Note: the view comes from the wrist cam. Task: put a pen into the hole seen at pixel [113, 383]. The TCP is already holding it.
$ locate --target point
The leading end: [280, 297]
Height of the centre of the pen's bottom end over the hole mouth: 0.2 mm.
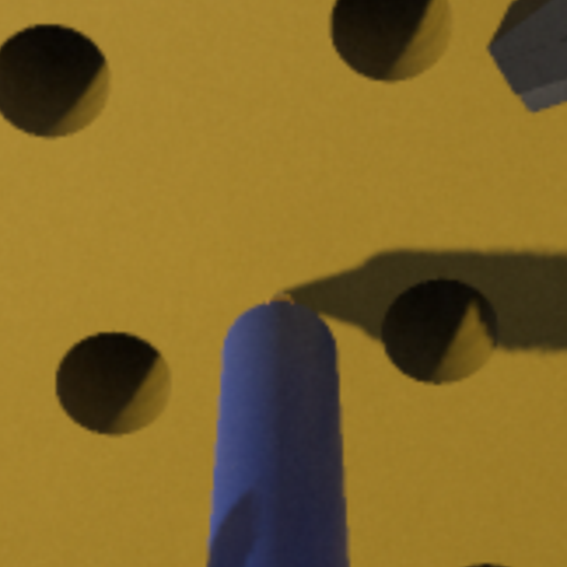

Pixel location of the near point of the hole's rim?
[112, 331]
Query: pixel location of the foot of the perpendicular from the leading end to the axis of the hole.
[113, 385]
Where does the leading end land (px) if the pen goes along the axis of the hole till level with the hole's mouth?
[280, 295]
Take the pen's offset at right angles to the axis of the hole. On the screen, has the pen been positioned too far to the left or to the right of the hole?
It has been positioned too far to the right.
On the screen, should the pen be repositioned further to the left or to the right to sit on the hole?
It should be repositioned further to the left.
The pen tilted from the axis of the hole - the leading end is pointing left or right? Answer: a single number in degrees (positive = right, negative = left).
2
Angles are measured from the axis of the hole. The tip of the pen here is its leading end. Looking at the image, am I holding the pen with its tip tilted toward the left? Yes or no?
No
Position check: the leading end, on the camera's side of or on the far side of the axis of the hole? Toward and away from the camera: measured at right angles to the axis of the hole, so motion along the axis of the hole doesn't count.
Camera's side
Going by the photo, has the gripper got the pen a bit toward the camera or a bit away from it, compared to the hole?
A bit toward the camera, 7.8 mm.
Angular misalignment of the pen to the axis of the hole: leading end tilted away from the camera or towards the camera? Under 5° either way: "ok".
Away
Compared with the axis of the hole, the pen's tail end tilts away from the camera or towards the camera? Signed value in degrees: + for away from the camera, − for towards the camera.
-7
